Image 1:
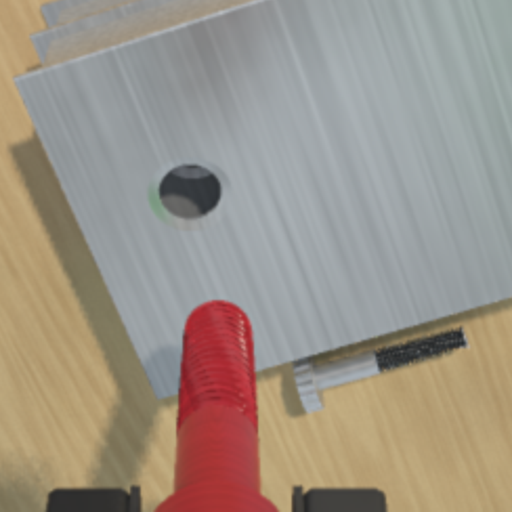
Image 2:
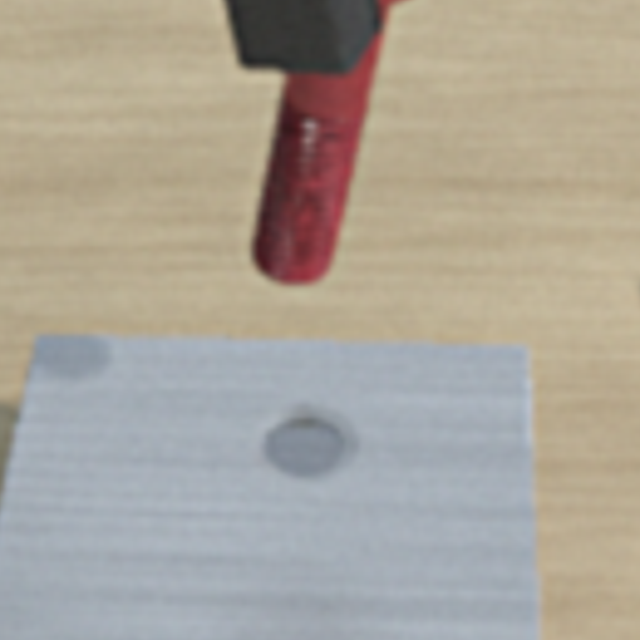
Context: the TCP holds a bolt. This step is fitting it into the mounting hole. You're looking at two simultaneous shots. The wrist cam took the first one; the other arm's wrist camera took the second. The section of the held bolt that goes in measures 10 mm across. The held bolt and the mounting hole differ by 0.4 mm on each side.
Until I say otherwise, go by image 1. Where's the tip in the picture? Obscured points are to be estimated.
(218, 331)
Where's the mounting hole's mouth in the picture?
(190, 194)
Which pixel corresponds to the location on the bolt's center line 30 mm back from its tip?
(217, 469)
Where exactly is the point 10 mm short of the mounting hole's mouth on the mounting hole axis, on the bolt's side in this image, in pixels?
(188, 229)
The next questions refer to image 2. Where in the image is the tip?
(290, 259)
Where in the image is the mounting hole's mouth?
(303, 442)
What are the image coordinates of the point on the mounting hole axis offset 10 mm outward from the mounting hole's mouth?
(302, 387)
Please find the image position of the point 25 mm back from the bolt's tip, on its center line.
(325, 95)
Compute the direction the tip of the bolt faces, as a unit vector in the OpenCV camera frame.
[-0.12, 0.64, 0.75]
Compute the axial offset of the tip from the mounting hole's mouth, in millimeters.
35.4 mm
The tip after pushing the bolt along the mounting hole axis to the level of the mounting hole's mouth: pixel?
(296, 469)
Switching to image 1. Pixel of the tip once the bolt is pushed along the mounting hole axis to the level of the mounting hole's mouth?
(217, 189)
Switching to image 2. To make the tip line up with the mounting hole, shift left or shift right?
right
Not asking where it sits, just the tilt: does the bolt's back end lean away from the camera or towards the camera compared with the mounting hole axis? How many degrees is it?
towards, 4°
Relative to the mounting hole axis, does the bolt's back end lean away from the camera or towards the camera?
towards
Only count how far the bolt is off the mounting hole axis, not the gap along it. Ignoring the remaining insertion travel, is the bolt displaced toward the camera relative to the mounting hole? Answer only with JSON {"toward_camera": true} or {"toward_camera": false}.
{"toward_camera": true}
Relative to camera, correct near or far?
Far
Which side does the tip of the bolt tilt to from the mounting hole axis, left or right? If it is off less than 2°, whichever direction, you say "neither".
left
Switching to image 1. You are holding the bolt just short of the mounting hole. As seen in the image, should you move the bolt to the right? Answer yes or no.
No
